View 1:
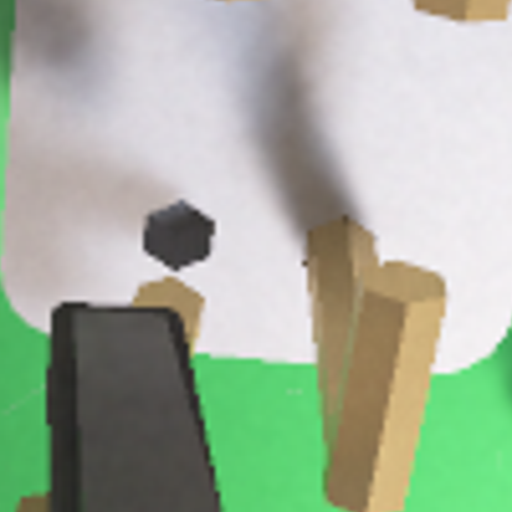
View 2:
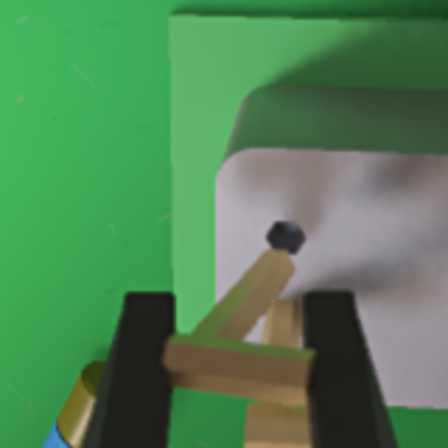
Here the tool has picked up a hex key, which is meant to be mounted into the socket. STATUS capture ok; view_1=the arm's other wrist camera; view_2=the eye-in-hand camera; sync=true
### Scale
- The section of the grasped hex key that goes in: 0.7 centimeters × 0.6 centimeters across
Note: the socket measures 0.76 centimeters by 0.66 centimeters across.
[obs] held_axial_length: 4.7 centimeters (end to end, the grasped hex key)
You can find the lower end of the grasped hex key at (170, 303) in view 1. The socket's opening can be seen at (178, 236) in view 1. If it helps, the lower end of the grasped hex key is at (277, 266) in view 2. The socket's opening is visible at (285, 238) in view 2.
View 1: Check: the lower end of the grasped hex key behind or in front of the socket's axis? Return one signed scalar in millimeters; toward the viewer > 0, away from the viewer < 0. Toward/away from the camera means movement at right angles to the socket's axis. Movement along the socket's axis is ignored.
-0.7
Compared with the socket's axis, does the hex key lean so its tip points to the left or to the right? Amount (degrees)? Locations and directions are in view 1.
Unclear from this view: somewhere between 2° left and 35° right. I'd look again from closer, or from another side.
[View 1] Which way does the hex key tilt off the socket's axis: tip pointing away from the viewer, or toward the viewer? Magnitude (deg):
Unclear from this view: somewhere between 22° toward and 16° away. I'd look again from closer, or from another side.
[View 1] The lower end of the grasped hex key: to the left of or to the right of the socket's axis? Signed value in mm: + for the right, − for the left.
-0.5
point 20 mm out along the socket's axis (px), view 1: (174, 339)
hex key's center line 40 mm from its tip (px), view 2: (204, 352)
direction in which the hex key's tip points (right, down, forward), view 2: [0.25, -0.13, 0.96]
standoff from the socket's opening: 12.3 mm
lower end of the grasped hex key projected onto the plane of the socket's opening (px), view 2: (281, 235)
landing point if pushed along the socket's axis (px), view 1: (173, 242)
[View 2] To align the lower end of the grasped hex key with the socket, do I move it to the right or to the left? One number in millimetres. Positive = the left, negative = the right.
-0.8
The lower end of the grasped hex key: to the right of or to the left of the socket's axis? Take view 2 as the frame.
left
